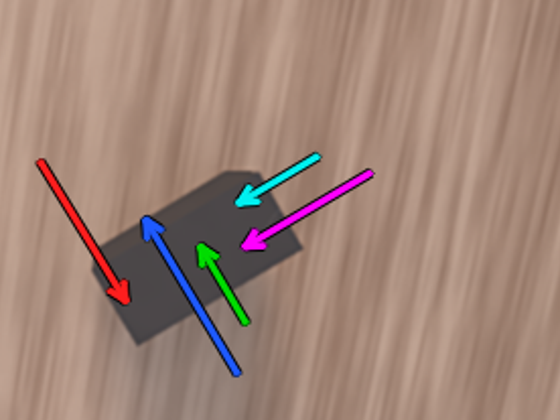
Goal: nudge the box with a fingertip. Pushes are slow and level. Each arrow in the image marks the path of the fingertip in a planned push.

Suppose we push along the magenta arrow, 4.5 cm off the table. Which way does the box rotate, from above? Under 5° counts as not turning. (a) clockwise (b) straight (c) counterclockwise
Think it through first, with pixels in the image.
The push goes from [369, 173] to [245, 246].
In the image, it goes mostly left.
The center of mass is at [186, 248].
The push's line passes below the center of mass.
Pushing left, below the center of mass, turns it clockwise.
Answer: a
